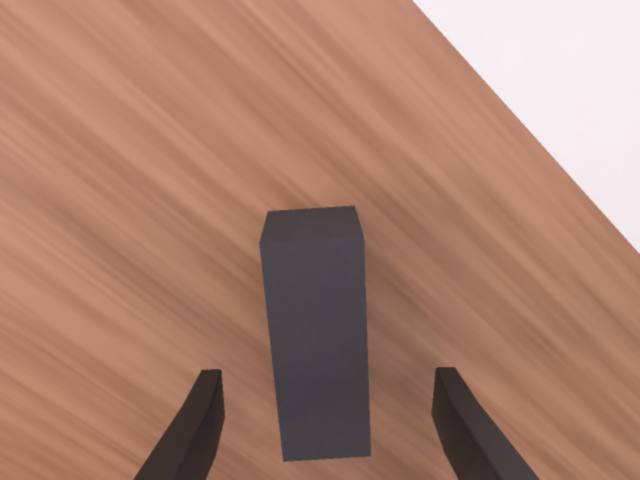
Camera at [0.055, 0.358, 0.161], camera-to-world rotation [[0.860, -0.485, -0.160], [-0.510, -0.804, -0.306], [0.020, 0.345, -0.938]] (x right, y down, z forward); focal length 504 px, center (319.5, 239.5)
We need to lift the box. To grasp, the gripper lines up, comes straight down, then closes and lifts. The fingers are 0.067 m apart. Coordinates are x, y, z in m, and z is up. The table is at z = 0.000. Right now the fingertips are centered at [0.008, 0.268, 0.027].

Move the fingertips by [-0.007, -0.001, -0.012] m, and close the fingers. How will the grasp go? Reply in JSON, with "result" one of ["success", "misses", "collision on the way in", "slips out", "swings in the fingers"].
{"result": "success"}
